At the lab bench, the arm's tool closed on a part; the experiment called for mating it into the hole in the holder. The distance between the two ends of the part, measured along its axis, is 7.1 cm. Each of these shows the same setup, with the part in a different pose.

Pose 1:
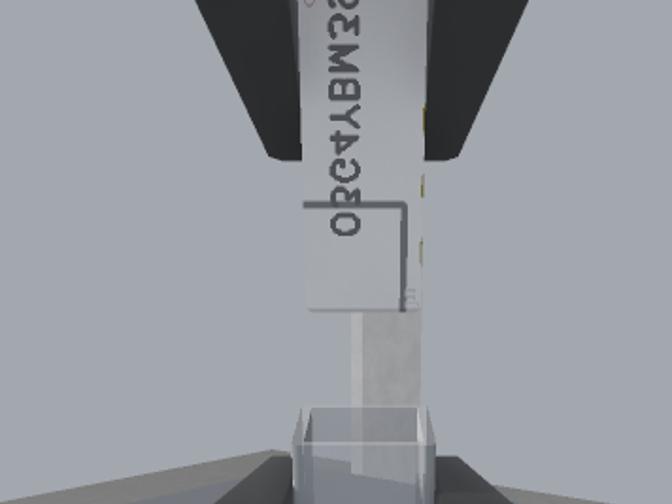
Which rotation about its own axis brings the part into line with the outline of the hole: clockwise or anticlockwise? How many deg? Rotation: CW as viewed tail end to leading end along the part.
0.0 deg

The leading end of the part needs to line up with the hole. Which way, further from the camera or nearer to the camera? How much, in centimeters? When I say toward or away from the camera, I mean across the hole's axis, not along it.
0.00 cm

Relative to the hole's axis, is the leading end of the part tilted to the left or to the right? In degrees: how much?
0.0 deg
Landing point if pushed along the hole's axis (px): (364, 423)
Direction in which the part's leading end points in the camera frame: [0.00, 0.94, 0.34]
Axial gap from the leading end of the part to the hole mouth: 1.97 cm

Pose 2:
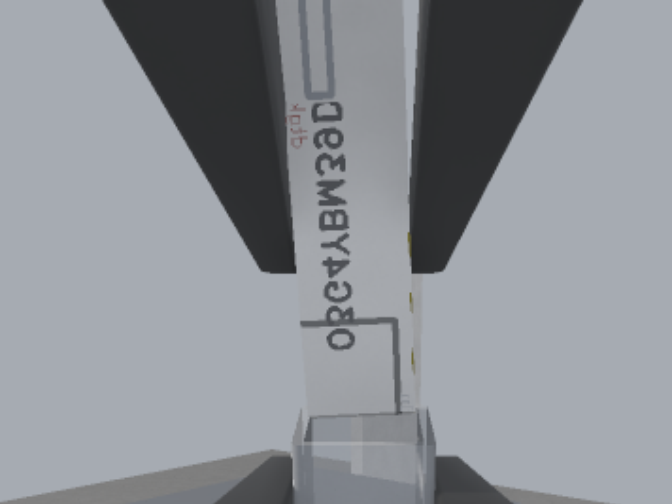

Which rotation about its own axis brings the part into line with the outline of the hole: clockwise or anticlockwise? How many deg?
0.0 deg

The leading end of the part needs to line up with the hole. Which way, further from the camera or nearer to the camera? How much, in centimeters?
0.25 cm nearer

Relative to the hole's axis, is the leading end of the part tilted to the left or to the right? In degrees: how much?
2.8 deg right
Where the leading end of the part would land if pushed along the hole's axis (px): (362, 419)
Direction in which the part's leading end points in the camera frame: [0.05, 0.94, 0.35]
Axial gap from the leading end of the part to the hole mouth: 0.30 cm

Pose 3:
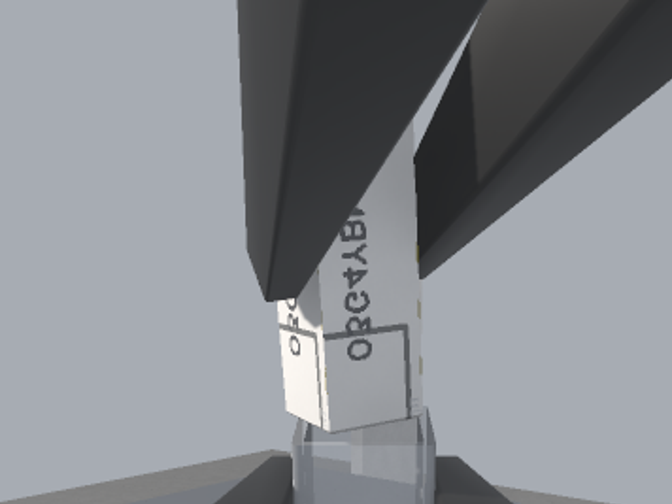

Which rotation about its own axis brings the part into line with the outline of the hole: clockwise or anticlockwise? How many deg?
28.8 deg clockwise

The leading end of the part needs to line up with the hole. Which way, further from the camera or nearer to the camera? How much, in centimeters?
0.16 cm nearer

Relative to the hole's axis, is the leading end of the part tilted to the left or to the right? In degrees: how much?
2.9 deg right
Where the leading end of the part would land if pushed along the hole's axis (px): (353, 420)
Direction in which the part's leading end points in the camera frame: [0.05, 0.95, 0.30]
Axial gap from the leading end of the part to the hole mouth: 0.08 cm

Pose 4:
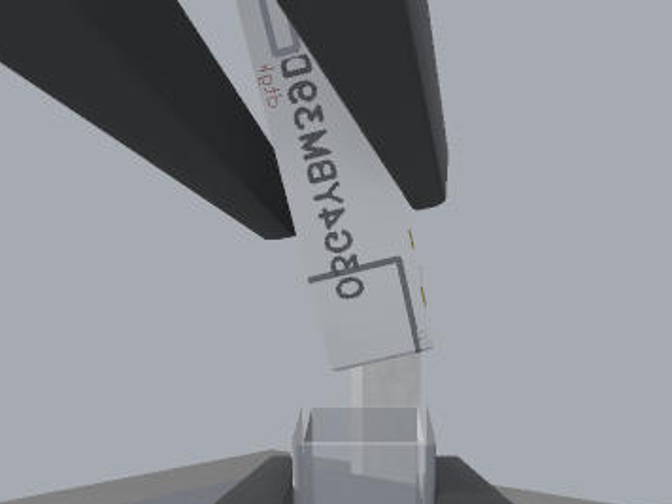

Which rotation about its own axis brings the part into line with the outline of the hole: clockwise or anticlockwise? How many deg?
0.7 deg clockwise

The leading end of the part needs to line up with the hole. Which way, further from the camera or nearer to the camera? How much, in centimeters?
0.75 cm nearer

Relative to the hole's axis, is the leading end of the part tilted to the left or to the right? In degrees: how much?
13.2 deg right
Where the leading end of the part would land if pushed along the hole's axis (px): (381, 410)
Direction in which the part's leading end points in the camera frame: [0.23, 0.91, 0.35]
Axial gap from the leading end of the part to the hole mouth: 1.08 cm

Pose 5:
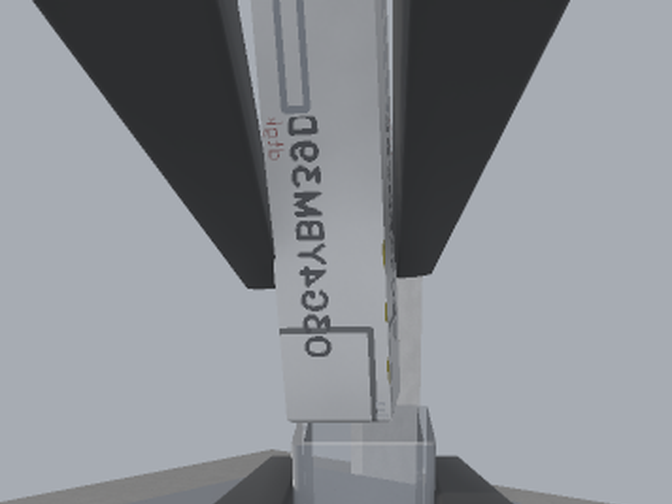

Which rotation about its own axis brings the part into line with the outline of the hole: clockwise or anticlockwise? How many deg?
7.0 deg anticlockwise

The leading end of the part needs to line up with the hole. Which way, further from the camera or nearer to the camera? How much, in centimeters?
0.45 cm nearer

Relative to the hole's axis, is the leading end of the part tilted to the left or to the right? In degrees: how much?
2.7 deg right
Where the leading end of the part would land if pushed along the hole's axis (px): (346, 415)
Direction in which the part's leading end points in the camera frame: [0.05, 0.94, 0.35]
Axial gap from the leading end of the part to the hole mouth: 0.14 cm
